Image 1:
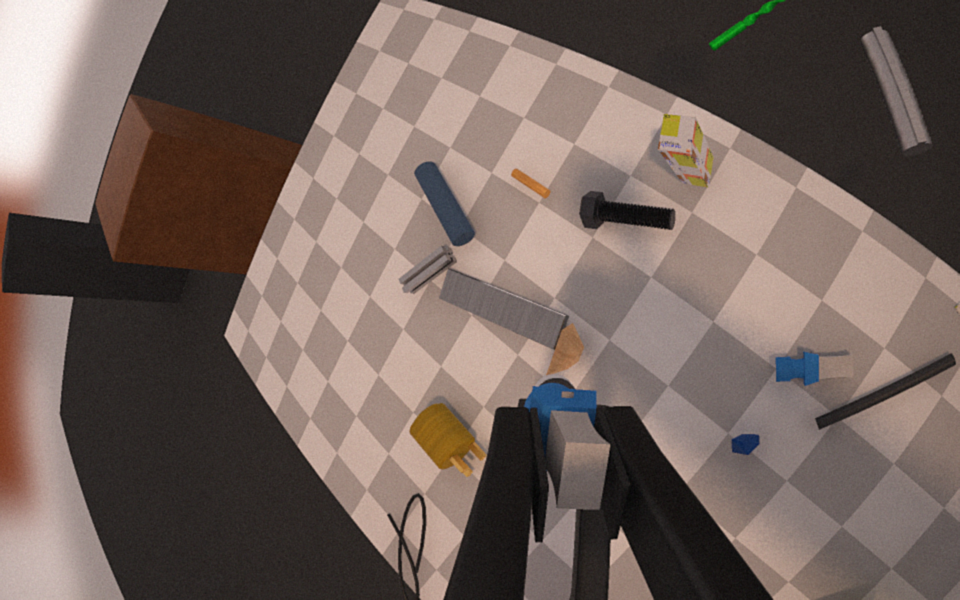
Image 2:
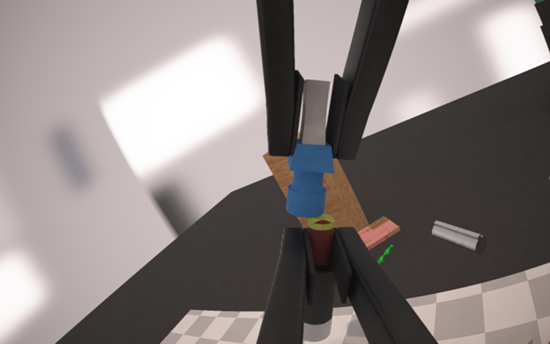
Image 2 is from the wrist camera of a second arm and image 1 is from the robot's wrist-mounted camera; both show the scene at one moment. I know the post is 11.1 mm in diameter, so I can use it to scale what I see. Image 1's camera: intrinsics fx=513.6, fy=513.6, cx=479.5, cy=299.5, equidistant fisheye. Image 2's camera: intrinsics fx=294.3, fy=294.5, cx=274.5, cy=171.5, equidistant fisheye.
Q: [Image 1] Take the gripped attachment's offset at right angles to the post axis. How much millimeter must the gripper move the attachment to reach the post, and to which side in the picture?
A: 6 mm to the right
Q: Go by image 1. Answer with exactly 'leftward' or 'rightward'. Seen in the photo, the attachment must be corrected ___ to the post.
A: rightward
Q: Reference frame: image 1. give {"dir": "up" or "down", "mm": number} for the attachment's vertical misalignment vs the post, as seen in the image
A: {"dir": "up", "mm": 6}
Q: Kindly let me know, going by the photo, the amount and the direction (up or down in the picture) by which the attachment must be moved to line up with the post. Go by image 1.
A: Down, 6 mm
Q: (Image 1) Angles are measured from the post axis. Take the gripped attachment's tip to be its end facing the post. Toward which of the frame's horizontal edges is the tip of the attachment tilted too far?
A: Toward the top edge
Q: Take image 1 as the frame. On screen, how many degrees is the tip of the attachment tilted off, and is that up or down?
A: 4.2°, up
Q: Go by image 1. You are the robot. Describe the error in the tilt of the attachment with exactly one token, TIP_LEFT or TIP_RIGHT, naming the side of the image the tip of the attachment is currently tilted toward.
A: TIP_LEFT
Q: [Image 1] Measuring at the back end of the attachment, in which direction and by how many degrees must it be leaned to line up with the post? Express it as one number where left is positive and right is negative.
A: +2.7°
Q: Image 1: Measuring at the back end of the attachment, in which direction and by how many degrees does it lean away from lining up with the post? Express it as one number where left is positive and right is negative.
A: -2.7°
